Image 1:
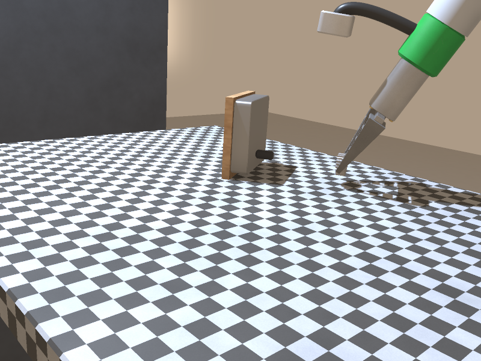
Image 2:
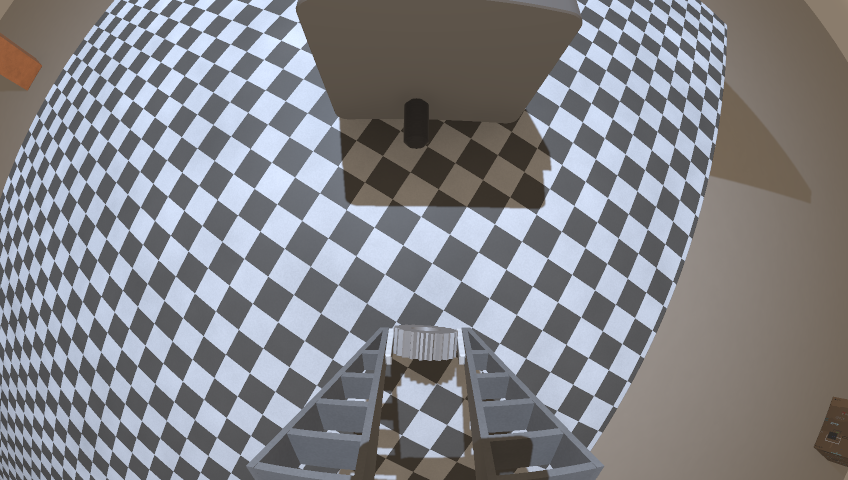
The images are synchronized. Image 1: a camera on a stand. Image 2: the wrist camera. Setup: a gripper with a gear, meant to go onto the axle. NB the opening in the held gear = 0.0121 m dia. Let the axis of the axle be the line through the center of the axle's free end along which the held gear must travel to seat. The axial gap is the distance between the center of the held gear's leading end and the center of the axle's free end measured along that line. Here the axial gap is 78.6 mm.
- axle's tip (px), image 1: (273, 155)
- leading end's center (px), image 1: (337, 164)
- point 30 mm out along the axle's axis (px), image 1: (297, 158)
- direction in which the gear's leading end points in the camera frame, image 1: [-0.94, -0.15, 0.32]
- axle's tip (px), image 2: (416, 145)
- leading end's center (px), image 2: (426, 328)
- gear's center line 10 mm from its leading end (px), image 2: (424, 352)
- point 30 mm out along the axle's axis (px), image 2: (415, 212)
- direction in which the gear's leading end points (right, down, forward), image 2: [0.07, -0.99, 0.12]
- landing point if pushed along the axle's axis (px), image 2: (426, 147)
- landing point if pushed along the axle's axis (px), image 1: (274, 156)
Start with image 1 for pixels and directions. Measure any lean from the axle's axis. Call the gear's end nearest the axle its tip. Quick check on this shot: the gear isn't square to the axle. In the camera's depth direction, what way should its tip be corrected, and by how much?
Toward the camera, 4°
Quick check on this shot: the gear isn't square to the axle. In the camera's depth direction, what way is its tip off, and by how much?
Away from the camera, 4°
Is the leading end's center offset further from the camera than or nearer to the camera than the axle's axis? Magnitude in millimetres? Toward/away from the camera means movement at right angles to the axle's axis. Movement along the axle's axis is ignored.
4.6 mm further
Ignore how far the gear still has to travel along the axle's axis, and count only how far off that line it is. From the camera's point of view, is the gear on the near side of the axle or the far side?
The far side.
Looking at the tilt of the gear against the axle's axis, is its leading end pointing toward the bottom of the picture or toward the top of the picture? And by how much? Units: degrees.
1° up
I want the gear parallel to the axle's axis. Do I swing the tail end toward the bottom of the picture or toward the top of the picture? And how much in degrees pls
1° up
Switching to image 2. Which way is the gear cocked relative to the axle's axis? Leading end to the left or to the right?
right
